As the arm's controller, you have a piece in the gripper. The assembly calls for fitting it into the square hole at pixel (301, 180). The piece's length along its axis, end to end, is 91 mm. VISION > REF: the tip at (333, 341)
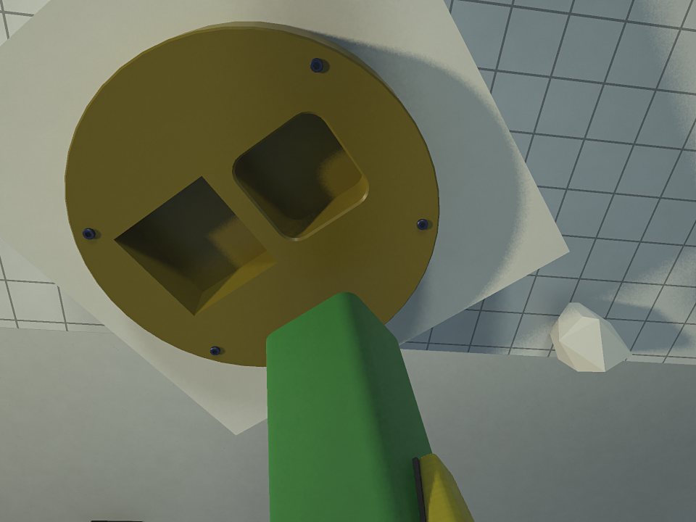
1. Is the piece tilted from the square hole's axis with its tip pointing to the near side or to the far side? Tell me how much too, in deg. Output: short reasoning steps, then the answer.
Tip at (333, 341)
50 mm back along its center line: (353, 462)
If it were straight, that would be at (339, 450)
The difference has a component of 14.8 px to the far side
At about 2.29 px/mm, that's 14.8 / 2.29 = 6.5 mm
Its rear end leans asin(6.5 / 50) = 7° that way, so its tip points to the near side
Final answer: 7° to the near side
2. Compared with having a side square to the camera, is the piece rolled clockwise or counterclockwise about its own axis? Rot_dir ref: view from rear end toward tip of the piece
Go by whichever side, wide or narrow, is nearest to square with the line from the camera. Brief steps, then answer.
Across its tip, its midline runs from (293, 364) to (375, 317)
Square to the camera, that would run from (284, 350) to (382, 332)
So it's rolled about 27° counterclockwise
Final answer: counterclockwise
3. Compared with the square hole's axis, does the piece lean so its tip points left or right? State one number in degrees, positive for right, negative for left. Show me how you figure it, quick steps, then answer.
Tip at (333, 341)
50 mm back along its center line: (353, 462)
If it were straight, that would be at (339, 450)
The difference has a component of 15.5 px right
At about 3.38 px/mm, that's 15.5 / 3.38 = 4.6 mm
Its rear end leans asin(4.6 / 50) = 5° that way, so its tip points left
Final answer: -5
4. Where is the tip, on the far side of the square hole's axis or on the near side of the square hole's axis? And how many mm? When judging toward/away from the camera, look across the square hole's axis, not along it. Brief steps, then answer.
Tip at (333, 341), square hole at (301, 180)
Gap along the axis ≈ 43.5 mm
Pushed straight in, it lands at (330, 280)
Its miss has a component of 100.1 px to the far side
Scale that way ≈ 2.08 px/mm
Offset = 100.1 / 2.08 = 48.1 mm
Final answer: 48.1 mm to the far side
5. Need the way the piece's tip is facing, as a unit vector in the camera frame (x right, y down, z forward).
[-0.15, -0.60, 0.79]
